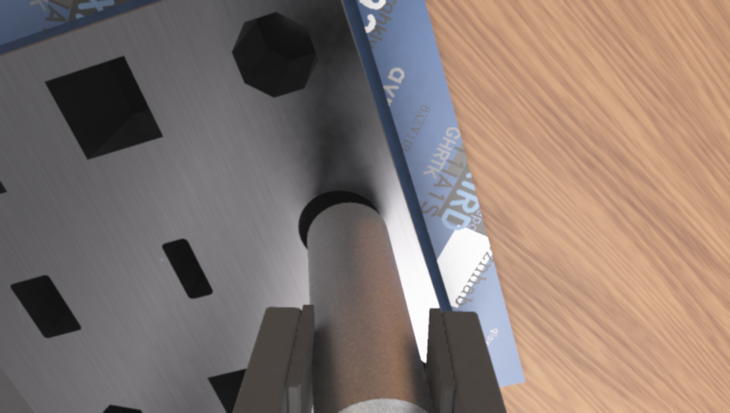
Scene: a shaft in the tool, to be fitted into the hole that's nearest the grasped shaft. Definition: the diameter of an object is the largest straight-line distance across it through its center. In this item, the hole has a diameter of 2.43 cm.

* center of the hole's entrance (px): (340, 228)
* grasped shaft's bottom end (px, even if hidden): (347, 235)
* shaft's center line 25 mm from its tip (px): (355, 286)
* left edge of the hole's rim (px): (298, 224)
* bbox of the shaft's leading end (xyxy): [314, 206, 380, 263]
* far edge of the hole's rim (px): (337, 264)
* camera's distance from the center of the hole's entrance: 18.5 cm
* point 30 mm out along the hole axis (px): (334, 288)
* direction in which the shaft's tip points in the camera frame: [-0.10, -0.46, 0.88]
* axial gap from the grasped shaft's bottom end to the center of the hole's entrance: 4.6 mm
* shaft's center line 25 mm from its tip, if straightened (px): (343, 286)
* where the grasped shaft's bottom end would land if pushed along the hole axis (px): (348, 227)
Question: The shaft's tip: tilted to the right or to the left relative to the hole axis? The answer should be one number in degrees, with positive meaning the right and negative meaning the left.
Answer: -6
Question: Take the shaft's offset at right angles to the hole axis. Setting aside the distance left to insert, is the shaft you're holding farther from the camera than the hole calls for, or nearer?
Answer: Nearer
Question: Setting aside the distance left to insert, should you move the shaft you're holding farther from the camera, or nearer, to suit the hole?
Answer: Farther
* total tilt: 6°
